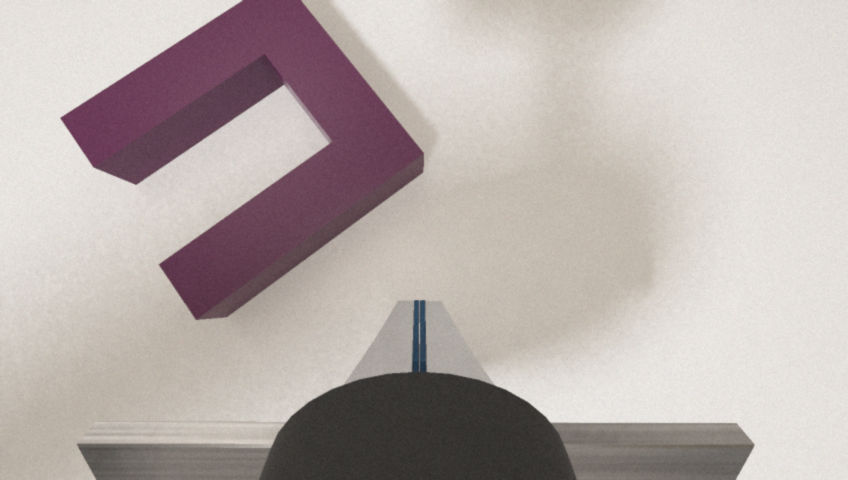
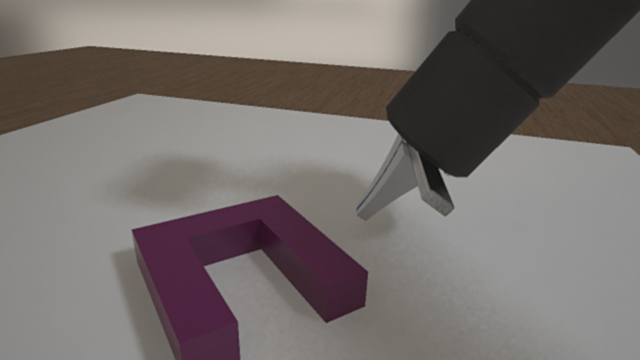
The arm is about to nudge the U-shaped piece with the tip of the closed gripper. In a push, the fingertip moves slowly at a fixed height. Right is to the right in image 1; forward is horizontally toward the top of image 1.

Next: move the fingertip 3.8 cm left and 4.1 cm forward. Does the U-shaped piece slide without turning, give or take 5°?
Yes

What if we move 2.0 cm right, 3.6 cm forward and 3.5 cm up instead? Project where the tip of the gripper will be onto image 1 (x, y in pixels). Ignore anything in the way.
(497, 170)

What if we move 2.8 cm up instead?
(420, 310)

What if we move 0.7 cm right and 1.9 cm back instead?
(440, 368)

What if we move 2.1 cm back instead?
(419, 375)
